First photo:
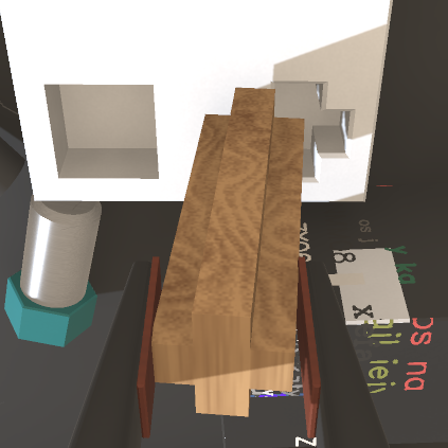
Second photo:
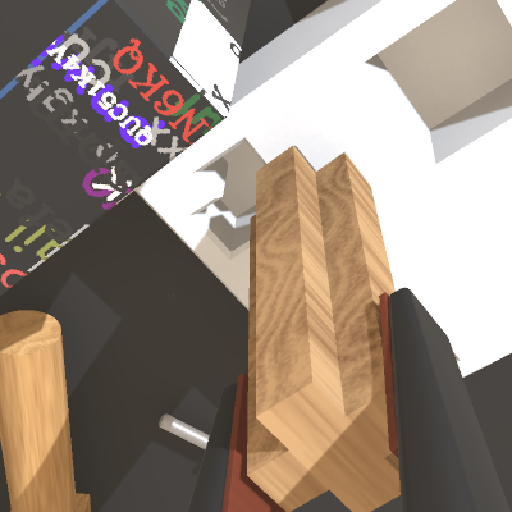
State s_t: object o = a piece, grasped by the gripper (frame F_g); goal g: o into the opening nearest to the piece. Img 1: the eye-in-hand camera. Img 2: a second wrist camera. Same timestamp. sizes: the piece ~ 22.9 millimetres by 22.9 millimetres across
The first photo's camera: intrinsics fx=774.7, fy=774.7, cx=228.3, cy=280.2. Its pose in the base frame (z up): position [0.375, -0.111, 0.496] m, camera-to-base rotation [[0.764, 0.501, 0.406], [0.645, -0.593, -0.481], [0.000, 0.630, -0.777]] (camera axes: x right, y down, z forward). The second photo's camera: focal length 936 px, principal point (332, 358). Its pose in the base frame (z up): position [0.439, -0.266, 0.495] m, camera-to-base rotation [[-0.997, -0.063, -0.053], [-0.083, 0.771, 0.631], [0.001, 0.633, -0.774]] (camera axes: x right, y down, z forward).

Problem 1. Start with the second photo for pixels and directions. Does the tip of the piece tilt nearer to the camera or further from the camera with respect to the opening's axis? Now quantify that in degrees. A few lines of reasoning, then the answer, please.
If it were straight, the piece would be seen about 30° from end-on
It's seen about 26° from end-on
Its back end leans 30 - 26 = 4° nearer to the camera, so its tip points further from the camera
Answer: 4° further

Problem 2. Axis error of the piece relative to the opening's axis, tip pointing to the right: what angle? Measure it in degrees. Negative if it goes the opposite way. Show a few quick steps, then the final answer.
Tip at (310, 202)
50 mm back along its center line: (325, 345)
If it were straight, that would be at (304, 364)
The difference has a component of 18.7 px to the right
At about 6.49 px/mm, that's 18.7 / 6.49 = 2.9 mm
Its back end leans asin(2.9 / 50) = 3° that way, so its tip points to the left
Answer: -3

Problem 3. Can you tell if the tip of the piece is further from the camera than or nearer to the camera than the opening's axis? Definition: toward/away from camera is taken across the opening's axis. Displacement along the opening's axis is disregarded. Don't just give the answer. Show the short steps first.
The second photo: tip at (310, 202), opening at (261, 205)
The first photo: tip at (254, 133), opening at (296, 134)
Let g be the gap along the axis, d the offset away from the second photo's camera, and s the offset to the right in the second photo
s ≈ 9.7 mm
In the second photo it looks -1.8 mm out along the axis: 0.5 g + 0.86 d - 0.04 s = -1.8
In the first photo it looks -1.7 mm out along the axis: 0.48 g - 0.55 d - 0.68 s = -1.7
Solving: g = 5.0 mm, d = -4.5 mm
Answer: Nearer
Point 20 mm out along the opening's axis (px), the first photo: (302, 178)
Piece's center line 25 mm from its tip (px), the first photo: (246, 193)
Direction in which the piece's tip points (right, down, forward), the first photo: [0.09, -0.64, 0.76]
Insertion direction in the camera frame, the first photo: [0.00, -0.63, 0.78]
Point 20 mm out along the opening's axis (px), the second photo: (255, 259)
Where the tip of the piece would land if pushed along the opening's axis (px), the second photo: (310, 189)
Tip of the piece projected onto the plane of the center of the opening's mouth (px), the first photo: (253, 123)

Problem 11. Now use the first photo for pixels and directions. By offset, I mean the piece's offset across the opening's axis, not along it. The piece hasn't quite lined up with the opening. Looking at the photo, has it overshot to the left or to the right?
It has overshot to the left.

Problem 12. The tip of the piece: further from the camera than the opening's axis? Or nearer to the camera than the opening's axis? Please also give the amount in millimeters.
4.2 mm nearer
